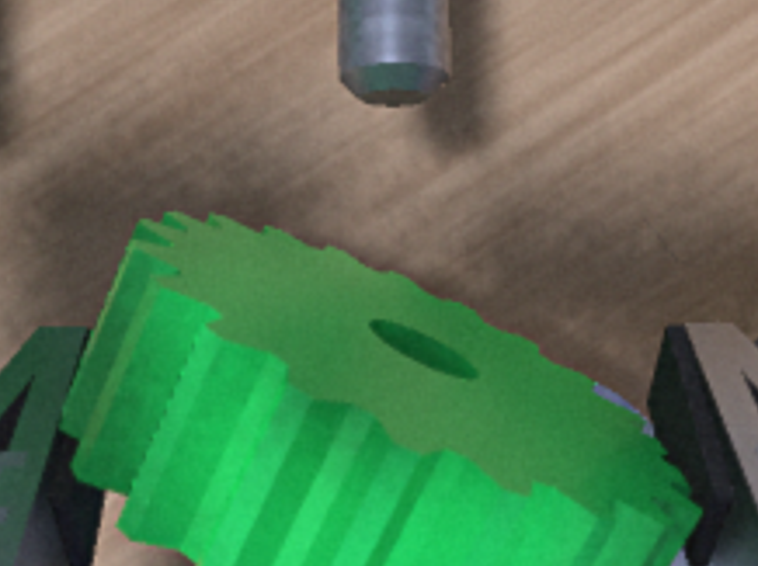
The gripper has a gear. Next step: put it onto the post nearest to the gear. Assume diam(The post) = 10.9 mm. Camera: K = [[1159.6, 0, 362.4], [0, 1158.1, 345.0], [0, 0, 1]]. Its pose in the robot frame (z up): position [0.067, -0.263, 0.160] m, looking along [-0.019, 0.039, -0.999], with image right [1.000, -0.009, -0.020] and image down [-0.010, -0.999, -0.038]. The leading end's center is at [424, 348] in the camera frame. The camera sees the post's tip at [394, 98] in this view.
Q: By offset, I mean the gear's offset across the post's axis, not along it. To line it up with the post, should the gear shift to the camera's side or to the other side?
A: the other side
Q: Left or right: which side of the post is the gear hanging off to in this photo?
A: right
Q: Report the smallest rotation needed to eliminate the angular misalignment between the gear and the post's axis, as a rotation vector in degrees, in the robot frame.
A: [-17, 0, 26]
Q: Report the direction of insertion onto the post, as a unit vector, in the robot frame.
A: [0.00, 1.00, 0.00]
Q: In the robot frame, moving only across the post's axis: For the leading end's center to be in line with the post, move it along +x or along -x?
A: -x
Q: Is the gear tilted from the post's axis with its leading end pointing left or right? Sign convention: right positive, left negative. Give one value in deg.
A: 26.1
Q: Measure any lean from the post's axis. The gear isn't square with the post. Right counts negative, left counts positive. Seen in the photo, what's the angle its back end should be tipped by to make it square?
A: -26.1°
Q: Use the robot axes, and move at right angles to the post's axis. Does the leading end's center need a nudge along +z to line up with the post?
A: no
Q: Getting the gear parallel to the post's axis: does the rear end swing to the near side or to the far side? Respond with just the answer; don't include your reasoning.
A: near side
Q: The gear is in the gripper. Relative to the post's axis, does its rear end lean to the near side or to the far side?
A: far side
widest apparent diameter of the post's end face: 70 px
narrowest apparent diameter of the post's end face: 18 px
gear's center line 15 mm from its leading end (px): [354, 487]
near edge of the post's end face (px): [393, 89]
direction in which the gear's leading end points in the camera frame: [0.42, -0.87, -0.25]
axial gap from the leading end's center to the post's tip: 24.8 mm
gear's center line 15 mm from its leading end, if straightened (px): [425, 514]
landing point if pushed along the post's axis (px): [421, 79]
